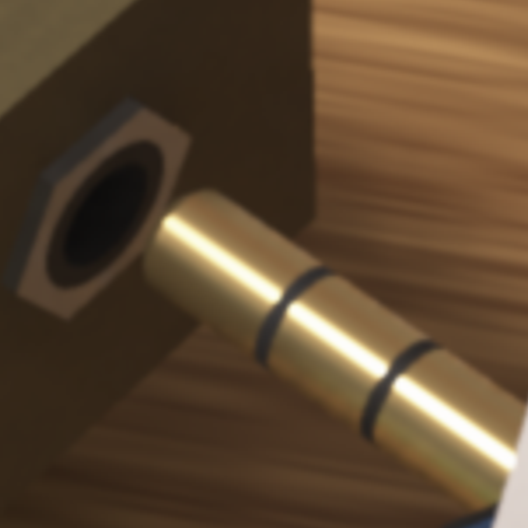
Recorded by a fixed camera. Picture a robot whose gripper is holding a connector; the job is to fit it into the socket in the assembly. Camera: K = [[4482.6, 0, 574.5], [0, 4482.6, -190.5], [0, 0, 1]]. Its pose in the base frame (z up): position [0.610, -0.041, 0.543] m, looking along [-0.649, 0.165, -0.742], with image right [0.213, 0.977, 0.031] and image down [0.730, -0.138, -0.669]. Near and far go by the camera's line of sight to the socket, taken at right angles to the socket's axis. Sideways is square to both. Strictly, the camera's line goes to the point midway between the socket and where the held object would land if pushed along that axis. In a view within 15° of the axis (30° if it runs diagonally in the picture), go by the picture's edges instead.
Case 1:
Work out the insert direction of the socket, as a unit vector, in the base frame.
[-0.78, -0.63, 0.00]
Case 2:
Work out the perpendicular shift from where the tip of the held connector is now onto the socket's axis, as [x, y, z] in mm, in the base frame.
[-0.1, 0.1, -3.1]
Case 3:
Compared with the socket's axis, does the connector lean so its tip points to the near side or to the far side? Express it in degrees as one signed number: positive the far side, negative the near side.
0
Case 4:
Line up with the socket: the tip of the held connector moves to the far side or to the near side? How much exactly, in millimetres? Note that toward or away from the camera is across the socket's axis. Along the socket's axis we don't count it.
2.8 mm to the far side
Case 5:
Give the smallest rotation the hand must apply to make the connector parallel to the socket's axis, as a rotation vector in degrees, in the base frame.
[0, 0, 0]
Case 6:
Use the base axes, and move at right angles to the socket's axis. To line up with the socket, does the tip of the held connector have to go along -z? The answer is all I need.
yes
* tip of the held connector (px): (170, 229)
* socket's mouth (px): (105, 214)
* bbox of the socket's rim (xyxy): [63, 162, 147, 267]
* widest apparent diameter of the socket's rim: 124 px
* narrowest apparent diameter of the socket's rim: 53 px
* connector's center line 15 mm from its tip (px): (376, 374)
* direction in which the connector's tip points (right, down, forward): [-0.78, -0.48, 0.40]
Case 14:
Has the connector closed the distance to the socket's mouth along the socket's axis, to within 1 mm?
no
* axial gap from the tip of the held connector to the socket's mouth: 5.2 mm
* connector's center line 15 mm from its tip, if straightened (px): (376, 373)
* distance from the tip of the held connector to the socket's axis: 3.1 mm
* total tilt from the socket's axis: 0°
